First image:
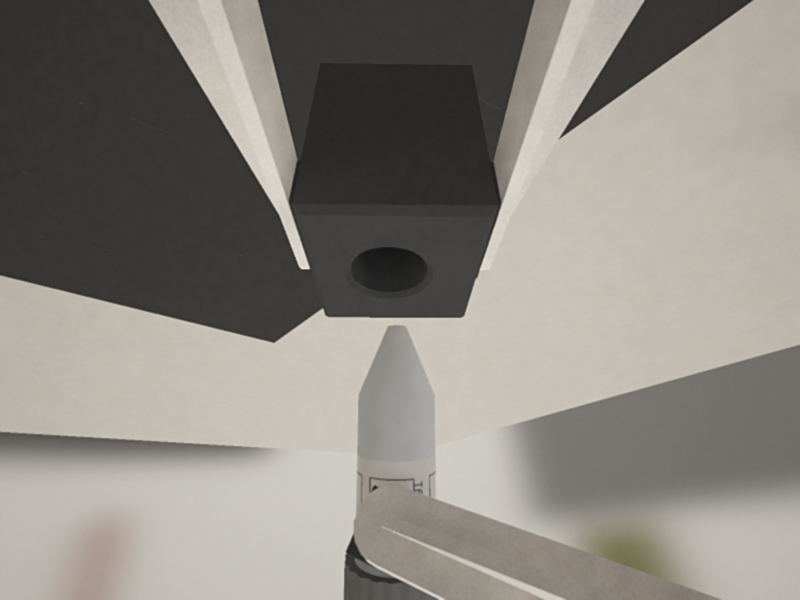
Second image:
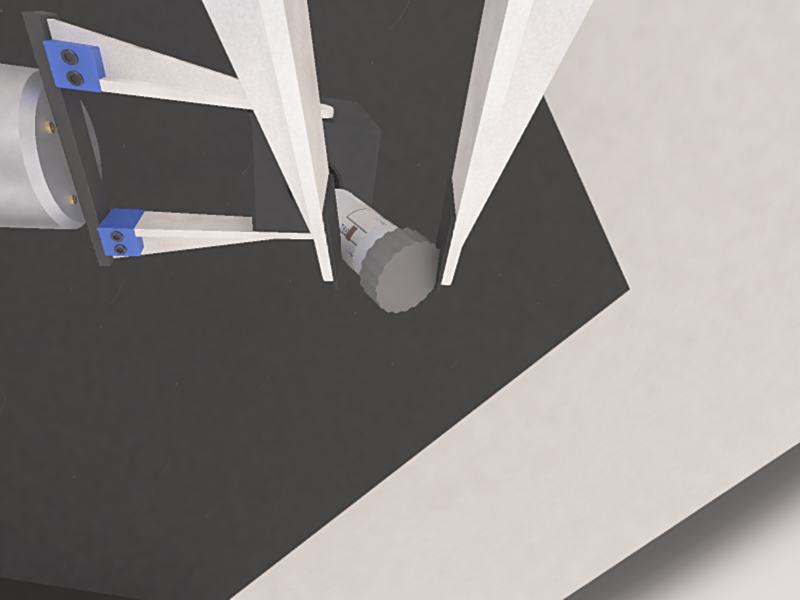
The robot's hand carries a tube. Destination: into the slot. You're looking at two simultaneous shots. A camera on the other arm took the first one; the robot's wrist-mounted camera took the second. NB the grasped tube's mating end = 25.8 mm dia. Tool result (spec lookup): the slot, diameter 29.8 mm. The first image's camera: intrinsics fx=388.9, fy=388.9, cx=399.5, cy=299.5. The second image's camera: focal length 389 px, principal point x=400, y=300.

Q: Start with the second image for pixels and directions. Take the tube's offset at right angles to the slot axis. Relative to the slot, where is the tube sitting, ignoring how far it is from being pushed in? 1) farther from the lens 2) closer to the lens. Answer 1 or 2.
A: 2
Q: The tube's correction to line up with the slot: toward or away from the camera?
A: Away
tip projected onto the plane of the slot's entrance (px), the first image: x=397, y=272
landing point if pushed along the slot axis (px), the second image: x=310, y=181
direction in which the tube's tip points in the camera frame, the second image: [-0.58, -0.54, 0.61]
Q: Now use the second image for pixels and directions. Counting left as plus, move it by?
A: -1 mm
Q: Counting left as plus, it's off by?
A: 1 mm
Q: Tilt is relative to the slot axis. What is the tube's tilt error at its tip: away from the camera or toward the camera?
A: The tip is off by 5° toward the camera.
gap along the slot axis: 23 mm
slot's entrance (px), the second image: x=313, y=187
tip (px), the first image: x=396, y=326
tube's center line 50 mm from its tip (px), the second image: x=363, y=239
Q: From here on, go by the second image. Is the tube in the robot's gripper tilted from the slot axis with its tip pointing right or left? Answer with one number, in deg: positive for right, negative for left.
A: -21
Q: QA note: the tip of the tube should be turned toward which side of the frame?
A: Right
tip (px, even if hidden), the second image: x=313, y=197
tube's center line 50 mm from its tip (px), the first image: x=396, y=479
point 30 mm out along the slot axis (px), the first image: x=387, y=346
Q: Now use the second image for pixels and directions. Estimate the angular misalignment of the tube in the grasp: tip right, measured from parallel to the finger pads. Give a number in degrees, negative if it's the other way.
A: -35
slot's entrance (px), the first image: x=389, y=275
